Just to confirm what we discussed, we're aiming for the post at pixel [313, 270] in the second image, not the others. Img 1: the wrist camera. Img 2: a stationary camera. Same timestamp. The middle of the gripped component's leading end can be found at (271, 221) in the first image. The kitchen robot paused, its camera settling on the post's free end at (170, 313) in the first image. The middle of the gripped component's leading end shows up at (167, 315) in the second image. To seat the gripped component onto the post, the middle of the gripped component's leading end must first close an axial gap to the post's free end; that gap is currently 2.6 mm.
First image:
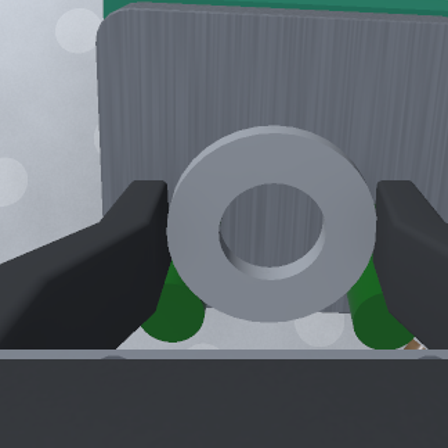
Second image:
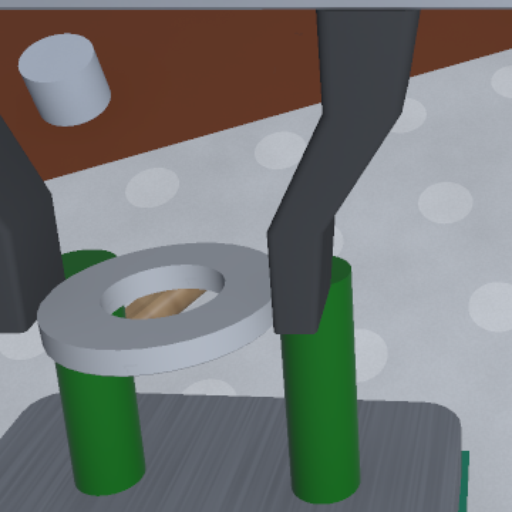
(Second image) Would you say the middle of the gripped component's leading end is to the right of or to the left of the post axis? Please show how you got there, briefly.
Leading end at (167, 315), post at (313, 270)
Gap along the axis ≈ 2.6 mm
Pushed straight on, it lands at (169, 327)
Its miss has a component of 148.5 px left
Scale that way ≈ 5.3 px/mm
Offset = 148.5 / 5.3 = 28.0 mm
Answer: left

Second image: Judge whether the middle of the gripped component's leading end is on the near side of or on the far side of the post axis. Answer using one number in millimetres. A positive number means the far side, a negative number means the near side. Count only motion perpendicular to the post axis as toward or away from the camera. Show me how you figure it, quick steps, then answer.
The second image: leading end at (167, 315), post at (313, 270)
The first image: leading end at (271, 221), post at (170, 313)
Let g be the gap along the axis, d the offset away from the second image's camera, and s the offset to the right in the second image
s ≈ -28.0 mm
In the second image it looks -6.2 mm out along the axis: 0.9 g + 0.43 d + 0.03 s = -6.2
In the first image it looks 15.5 mm across the axis (right is positive): 0.5 d - 0.87 s = 15.5
Solving: g = 2.5 mm, d = -17.7 mm
Answer: -17.7

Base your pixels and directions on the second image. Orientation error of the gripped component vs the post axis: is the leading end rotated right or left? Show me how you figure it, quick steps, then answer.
Leading end at (167, 315)
10 mm back along its center line: (159, 265)
If it were straight, that would be at (161, 265)
The difference has a component of 2.7 px left
At about 5.87 px/mm, that's 2.7 / 5.87 = 0.5 mm
Its tail end leans asin(0.5 / 10) = 3° that way, so its leading end points right
Answer: right

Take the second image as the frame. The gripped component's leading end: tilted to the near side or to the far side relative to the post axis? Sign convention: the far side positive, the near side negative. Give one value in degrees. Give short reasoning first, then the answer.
Leading end at (167, 315)
10 mm back along its center line: (159, 265)
If it were straight, that would be at (161, 265)
The difference has a component of 0.6 px to the far side
At about 2.38 px/mm, that's 0.6 / 2.38 = 0.3 mm
Its tail end leans asin(0.3 / 10) = 2° that way, so its leading end points to the near side
Answer: -2

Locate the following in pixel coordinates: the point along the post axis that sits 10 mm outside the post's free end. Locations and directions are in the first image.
(163, 341)

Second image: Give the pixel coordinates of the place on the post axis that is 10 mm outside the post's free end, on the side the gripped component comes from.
(311, 225)

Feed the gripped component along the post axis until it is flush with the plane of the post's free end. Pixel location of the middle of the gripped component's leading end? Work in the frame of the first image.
(271, 216)

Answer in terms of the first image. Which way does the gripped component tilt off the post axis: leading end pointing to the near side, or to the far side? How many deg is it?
0 degrees
